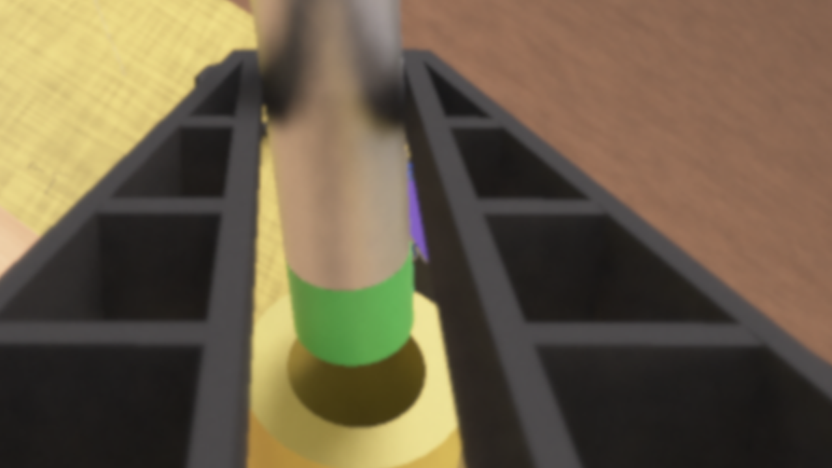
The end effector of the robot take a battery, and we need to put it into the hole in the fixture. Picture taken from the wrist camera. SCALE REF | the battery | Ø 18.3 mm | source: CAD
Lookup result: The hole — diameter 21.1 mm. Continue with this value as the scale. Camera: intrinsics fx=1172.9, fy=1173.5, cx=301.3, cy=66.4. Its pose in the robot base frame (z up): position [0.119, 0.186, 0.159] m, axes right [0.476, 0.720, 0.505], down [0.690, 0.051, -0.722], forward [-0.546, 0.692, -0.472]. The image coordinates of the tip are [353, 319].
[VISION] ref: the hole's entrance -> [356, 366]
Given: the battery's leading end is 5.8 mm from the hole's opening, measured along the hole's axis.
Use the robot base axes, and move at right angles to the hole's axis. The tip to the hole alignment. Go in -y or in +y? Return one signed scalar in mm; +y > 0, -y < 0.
-1.8
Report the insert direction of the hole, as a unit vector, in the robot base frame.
[0.17, 0.48, -0.86]
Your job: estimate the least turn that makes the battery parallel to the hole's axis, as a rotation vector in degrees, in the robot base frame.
[-2, 7, 3]
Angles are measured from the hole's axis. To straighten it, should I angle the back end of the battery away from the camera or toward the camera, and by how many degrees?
Toward the camera, 4.9 degrees
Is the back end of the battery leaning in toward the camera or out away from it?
away
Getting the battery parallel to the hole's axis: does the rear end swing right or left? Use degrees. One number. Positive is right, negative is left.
+6.1
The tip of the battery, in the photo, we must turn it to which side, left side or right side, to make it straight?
left
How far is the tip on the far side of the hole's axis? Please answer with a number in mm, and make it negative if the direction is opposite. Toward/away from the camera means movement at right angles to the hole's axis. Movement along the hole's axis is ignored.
+4.3
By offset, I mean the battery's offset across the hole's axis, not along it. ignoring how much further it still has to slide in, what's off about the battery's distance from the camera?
it's too far
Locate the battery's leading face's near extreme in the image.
[349, 367]
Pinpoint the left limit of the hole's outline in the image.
[287, 361]
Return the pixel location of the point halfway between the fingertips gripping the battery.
[331, 70]
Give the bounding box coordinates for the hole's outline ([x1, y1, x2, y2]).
[287, 310, 426, 428]
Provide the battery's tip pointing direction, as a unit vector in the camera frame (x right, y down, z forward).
[0.09, 0.82, 0.57]
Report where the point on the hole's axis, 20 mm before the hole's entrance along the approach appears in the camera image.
[362, 281]
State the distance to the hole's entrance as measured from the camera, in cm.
18.3 cm
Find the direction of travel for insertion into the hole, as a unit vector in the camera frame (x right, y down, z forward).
[-0.01, 0.76, 0.65]
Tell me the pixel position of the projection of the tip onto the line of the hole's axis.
[358, 343]
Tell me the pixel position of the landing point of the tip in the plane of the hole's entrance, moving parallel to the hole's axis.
[352, 342]
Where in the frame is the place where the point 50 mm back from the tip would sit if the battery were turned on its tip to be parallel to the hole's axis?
[370, 65]
